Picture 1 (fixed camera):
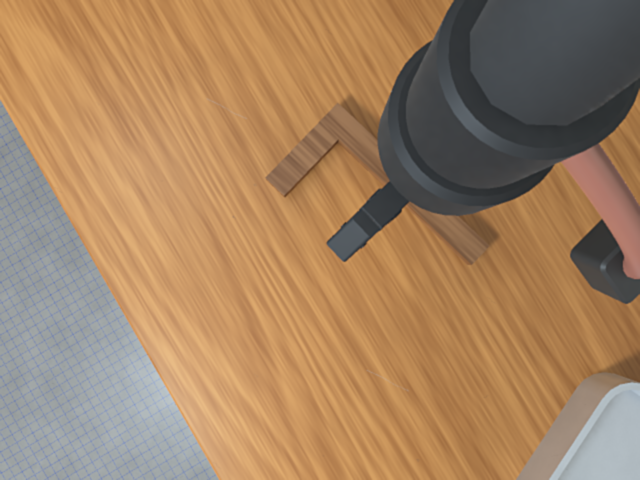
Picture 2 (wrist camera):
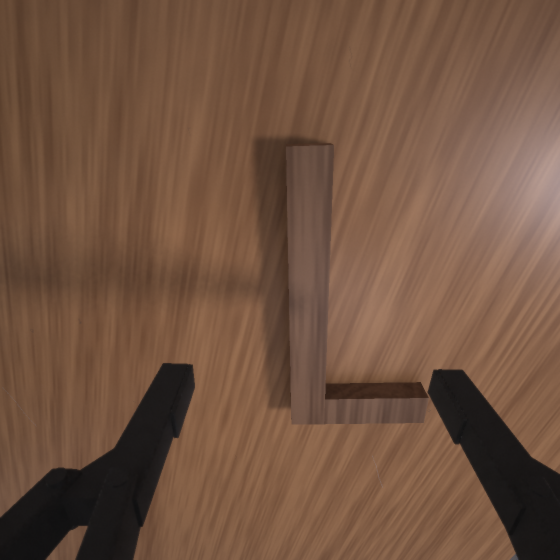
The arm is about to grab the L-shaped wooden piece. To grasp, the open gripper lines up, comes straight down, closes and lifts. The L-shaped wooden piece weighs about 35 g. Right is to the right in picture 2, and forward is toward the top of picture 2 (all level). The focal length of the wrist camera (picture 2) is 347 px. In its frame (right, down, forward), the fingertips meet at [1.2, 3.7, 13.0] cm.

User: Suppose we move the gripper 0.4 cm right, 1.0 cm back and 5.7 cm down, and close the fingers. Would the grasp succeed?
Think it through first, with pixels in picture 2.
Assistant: Open fingertips: [228, 318] and [392, 322]
Their height above the table: 0.8 cm
Way in: clear.
The fingers overlap it by 0.5 cm from their tips.
Width at the pads: 1.9 cm
Once gripped, the pads press on it head-on.
Weight: about 35 g
Center of mass: [327, 335], 1.5 cm horizontally from the middle of where it's gripped
The pads can hold that.
Answer: Yes.

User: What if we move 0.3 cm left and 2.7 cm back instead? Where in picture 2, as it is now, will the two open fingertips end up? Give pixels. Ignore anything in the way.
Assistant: [193, 427] and [409, 432]

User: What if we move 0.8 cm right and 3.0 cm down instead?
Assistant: [228, 330] and [423, 334]
